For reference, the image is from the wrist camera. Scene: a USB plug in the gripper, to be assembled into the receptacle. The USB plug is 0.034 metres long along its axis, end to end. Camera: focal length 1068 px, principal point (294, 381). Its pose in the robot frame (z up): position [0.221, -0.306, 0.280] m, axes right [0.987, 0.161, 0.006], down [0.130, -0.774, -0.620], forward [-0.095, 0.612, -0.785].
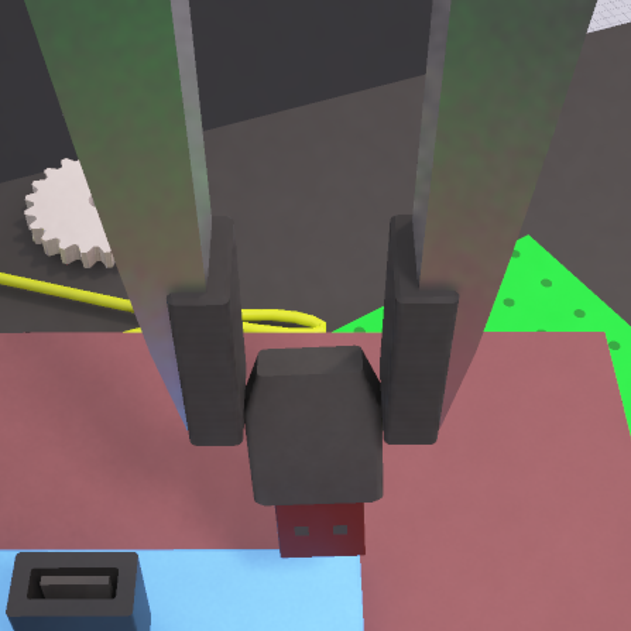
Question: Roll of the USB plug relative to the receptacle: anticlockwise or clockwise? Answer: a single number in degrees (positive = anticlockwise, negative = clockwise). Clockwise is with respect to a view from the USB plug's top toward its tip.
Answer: -1
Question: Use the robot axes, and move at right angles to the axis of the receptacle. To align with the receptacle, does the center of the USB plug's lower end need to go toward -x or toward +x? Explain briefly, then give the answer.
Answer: Move to the right ≈ -35.4 mm, along [0.94, 0.33, 0.00]
Move further from the camera ≈ 1.1 mm, along [-0.33, 0.94, 0.00]
x: -35.4 × 0.94 + 1.1 × -0.33 = -33.6 mm
So: -x
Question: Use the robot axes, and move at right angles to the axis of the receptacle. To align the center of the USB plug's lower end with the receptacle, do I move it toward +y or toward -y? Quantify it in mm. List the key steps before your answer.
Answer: Move to the right ≈ -35.4 mm, along [0.94, 0.33, 0.00]
Move further from the camera ≈ 1.1 mm, along [-0.33, 0.94, 0.00]
y: -35.4 × 0.33 + 1.1 × 0.94 = -10.6 mm
So: 10.6 mm -y
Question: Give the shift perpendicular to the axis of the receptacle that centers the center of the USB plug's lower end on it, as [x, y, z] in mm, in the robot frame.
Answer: [-33.8, -10.6, 0.0]
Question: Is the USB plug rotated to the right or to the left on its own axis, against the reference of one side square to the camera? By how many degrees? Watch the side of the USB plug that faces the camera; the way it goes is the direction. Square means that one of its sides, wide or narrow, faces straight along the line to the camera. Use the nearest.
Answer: 3 degrees left
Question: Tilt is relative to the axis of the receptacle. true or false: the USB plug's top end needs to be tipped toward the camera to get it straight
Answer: true
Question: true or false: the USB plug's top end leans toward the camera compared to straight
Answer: false
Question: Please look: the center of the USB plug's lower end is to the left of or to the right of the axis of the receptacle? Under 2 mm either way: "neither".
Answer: Right
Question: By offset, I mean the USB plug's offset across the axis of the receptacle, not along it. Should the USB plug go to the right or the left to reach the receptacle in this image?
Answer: The left
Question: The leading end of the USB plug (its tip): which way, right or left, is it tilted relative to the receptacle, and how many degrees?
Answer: Right, 2°
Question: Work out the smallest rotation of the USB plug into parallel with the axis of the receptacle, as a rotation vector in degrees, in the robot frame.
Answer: [11, 6, 0]
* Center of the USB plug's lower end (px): (322, 545)
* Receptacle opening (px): (73, 583)
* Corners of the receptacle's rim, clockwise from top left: (31, 567), (119, 567), (115, 599), (26, 599)
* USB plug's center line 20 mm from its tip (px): (315, 442)
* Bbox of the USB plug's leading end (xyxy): [280, 532, 365, 559]
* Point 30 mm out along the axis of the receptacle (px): (33, 463)
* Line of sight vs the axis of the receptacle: 30 degrees
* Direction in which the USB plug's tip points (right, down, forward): [0.06, 0.77, 0.64]
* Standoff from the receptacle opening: 1.9 mm
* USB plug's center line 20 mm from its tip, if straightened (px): (326, 467)
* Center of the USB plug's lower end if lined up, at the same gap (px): (70, 576)
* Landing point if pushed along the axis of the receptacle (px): (322, 552)
